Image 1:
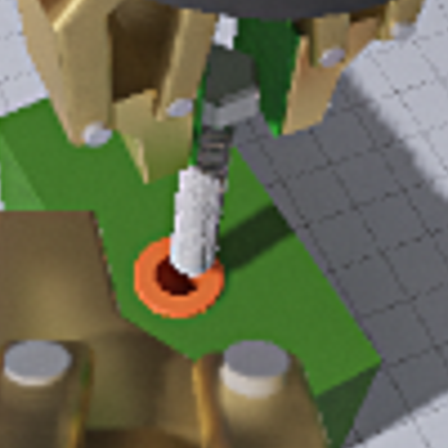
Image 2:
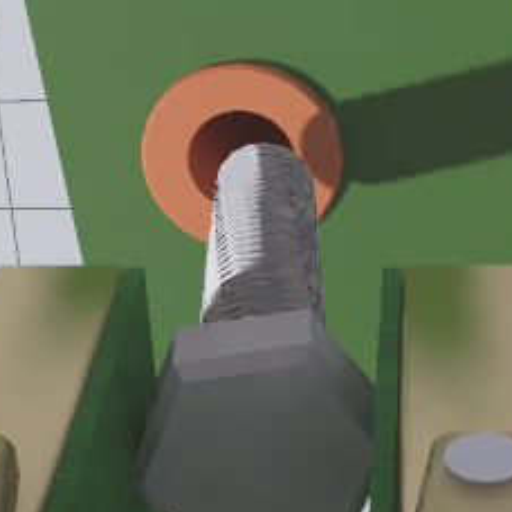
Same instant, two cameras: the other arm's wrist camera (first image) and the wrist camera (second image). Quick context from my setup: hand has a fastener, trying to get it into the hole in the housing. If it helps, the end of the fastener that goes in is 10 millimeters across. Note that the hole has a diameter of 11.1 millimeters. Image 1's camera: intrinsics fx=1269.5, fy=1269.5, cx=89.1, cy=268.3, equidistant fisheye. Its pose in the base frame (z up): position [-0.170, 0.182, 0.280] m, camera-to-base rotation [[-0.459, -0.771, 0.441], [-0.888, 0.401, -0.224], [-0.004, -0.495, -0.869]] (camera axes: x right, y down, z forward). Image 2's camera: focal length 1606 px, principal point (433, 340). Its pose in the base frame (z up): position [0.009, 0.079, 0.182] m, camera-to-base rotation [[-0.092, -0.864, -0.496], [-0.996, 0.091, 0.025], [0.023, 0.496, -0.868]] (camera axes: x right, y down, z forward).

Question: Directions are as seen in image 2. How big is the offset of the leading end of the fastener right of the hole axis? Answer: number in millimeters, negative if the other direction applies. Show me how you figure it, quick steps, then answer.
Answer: Tip at (265, 189), hole at (241, 161)
Gap along the axis ≈ 6.2 mm
Pushed straight in, it lands at (269, 164)
Its miss has a component of 27.4 px right
Scale that way ≈ 9.88 px/mm
Offset = 27.4 / 9.88 = 2.8 mm
So: 2.8
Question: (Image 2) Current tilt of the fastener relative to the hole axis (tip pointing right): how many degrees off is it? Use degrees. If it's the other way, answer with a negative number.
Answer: -2
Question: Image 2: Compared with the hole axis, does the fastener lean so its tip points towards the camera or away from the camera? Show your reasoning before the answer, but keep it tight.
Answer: If it were straight, the fastener would be seen about 25° from end-on
It's seen about 18° from end-on
Its rear end leans 25 - 18 = 7° towards the camera, so its tip points away from the camera
So: Away
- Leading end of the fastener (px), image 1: (192, 258)
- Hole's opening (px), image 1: (178, 274)
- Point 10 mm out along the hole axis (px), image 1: (181, 252)
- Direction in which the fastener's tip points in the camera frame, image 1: [-0.02, 0.60, 0.80]
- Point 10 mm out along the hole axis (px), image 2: (233, 203)
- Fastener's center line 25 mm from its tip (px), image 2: (263, 282)
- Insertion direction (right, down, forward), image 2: [-0.02, -0.50, 0.87]
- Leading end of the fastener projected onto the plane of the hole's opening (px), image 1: (190, 271)
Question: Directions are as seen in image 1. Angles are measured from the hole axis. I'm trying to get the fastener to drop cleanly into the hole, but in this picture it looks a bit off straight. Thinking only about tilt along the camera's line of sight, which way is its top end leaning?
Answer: Away from the camera
